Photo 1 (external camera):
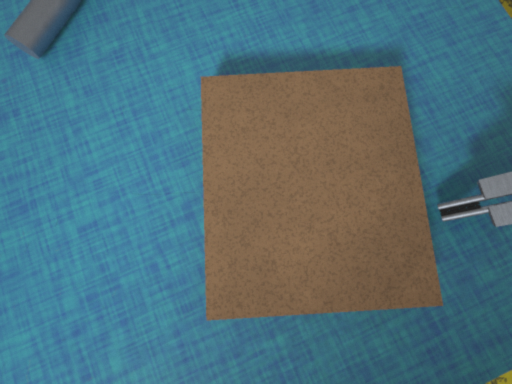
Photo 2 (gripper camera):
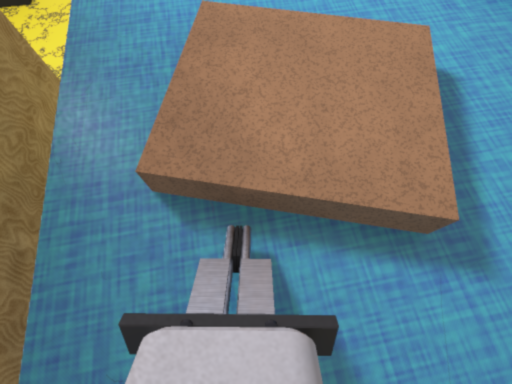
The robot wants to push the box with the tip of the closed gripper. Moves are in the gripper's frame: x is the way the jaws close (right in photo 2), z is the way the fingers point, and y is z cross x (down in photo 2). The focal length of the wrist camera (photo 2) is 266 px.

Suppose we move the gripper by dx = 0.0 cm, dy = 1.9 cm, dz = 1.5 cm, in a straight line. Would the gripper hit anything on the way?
Yes

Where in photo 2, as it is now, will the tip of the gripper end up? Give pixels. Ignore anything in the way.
(241, 242)
